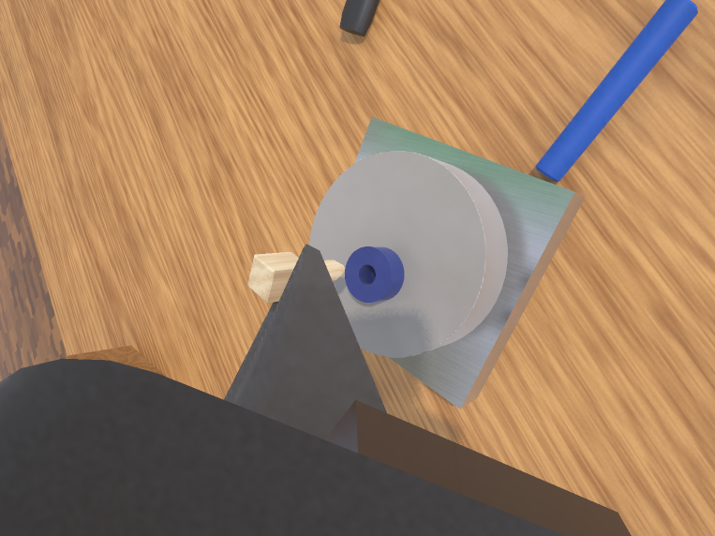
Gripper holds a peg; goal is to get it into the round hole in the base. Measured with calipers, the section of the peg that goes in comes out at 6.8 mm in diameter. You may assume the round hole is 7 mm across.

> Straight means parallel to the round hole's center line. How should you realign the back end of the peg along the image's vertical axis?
Tilt it up
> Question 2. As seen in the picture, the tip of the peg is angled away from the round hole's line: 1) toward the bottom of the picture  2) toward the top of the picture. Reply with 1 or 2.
2
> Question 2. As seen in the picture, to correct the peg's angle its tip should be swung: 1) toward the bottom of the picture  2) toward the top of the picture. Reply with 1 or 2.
1
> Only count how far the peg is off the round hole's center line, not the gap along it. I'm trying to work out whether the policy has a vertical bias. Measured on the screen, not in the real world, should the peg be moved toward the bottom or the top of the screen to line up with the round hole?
Bottom
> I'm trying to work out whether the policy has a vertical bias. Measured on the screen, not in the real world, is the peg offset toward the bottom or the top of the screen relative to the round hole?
Top
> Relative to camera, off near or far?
Far
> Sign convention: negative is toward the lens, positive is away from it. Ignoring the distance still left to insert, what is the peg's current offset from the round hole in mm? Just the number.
2.9
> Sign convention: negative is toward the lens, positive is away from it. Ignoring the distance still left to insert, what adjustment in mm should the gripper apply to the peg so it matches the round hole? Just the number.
-2.9
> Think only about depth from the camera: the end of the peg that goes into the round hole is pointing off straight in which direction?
Toward the camera
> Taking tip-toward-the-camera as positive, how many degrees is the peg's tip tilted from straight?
8 degrees
